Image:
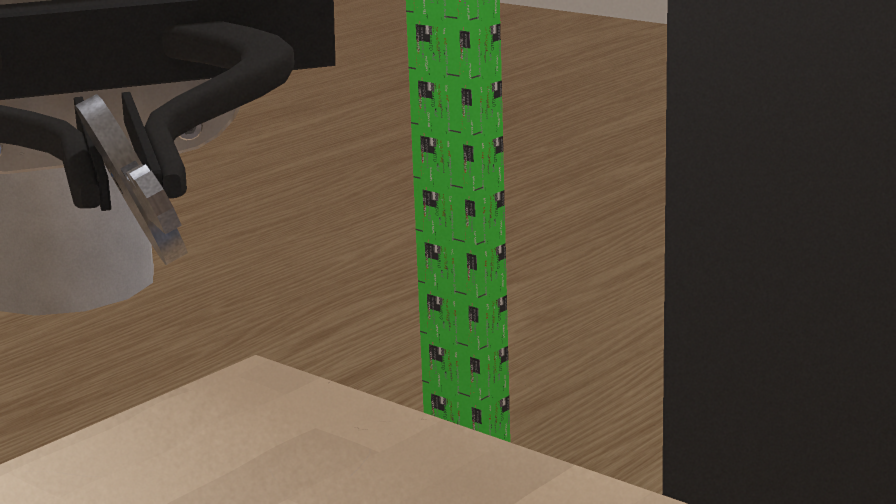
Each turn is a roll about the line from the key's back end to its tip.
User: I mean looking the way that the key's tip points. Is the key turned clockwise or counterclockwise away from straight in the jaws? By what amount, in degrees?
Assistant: Clockwise, 22°
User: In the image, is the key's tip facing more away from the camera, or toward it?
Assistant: Toward
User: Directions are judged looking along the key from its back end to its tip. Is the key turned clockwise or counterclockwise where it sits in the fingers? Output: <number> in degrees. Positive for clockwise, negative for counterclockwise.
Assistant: 22
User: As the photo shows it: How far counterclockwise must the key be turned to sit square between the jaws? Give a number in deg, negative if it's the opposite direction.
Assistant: -22
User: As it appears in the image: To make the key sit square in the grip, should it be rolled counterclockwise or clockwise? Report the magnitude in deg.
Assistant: Clockwise, 22°
